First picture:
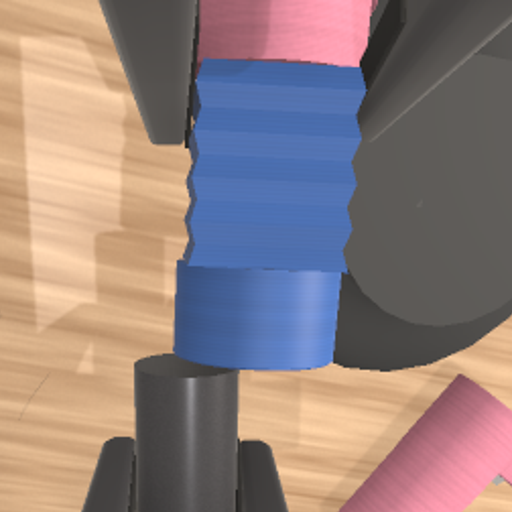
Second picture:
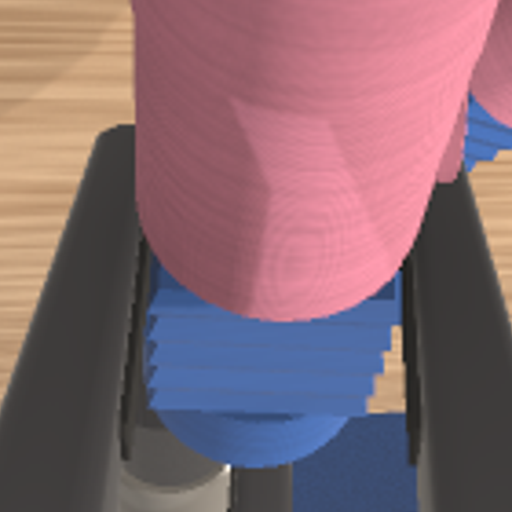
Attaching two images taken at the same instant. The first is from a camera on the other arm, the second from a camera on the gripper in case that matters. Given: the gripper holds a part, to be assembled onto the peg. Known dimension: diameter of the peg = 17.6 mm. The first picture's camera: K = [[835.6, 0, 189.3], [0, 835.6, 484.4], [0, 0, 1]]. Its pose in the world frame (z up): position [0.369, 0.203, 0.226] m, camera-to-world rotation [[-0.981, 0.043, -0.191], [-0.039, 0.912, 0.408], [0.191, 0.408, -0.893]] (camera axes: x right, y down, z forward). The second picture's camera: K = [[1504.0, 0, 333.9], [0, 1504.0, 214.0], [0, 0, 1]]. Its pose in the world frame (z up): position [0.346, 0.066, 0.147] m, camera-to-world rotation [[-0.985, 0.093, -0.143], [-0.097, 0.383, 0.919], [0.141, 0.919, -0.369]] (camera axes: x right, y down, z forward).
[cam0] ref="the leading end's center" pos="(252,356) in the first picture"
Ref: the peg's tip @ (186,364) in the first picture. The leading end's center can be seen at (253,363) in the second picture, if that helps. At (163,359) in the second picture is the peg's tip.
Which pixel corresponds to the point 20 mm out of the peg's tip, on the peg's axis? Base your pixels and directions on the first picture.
(186,239)
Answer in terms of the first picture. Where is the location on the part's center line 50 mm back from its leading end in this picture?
(275,17)
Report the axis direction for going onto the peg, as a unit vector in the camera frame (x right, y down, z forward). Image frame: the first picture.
[0.00, 0.93, 0.37]
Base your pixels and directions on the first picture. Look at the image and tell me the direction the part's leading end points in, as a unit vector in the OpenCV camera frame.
[-0.04, 0.95, 0.31]
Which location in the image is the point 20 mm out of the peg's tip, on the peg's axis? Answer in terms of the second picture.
(156,297)
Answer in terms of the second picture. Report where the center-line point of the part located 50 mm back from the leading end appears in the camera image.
(286,149)
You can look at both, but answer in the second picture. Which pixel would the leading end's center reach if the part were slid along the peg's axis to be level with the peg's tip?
(253,367)
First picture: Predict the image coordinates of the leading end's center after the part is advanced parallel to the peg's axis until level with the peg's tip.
(252,364)
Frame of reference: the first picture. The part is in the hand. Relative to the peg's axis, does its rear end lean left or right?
Right
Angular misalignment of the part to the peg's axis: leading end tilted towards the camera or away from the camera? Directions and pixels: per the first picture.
Towards
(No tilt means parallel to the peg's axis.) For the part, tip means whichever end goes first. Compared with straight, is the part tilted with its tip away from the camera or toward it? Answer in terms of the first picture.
It's tilted with its tip toward the camera.
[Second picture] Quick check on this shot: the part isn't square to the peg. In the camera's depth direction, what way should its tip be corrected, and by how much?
Away from the camera, 3°
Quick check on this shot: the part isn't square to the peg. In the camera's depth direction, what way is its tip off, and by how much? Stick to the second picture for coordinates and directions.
Toward the camera, 3°
